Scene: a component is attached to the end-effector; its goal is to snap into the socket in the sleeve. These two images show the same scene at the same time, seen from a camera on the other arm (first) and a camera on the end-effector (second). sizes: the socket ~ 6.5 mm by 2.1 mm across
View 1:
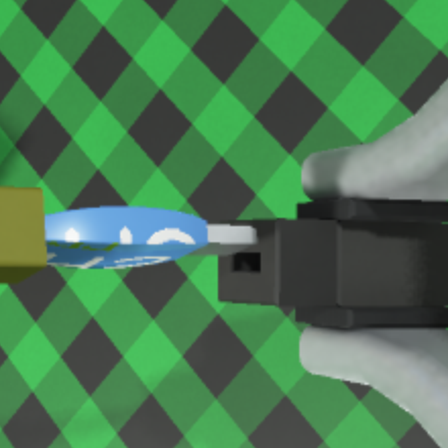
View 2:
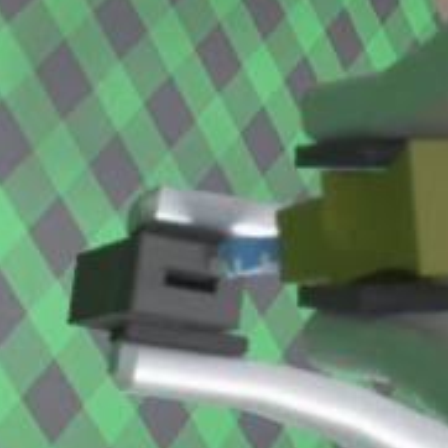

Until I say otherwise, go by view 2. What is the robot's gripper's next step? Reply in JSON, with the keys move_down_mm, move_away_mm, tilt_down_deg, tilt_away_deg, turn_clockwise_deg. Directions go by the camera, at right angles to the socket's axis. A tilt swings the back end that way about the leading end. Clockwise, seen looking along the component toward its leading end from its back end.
{"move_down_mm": 0.5, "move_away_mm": -4.5, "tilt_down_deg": 0, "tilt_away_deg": 0, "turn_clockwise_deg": 12}

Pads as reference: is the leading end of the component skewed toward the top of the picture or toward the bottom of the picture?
down

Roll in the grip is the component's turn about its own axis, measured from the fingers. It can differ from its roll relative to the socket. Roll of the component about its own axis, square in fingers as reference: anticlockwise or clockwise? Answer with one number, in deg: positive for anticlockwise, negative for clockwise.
1
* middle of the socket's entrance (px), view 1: (245, 261)
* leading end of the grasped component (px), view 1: (245, 241)
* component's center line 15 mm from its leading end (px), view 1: (117, 238)
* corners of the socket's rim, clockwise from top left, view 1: (231, 252), (260, 252), (259, 271), (231, 270)
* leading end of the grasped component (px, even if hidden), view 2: (231, 266)
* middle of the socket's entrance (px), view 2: (191, 280)
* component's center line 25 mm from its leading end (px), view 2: (319, 244)
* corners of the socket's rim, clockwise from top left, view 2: (166, 267), (218, 276), (216, 294), (164, 285)
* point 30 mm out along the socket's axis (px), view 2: (293, 256)
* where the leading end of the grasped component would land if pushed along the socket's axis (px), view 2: (225, 268)
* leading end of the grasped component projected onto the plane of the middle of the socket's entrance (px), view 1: (263, 241)
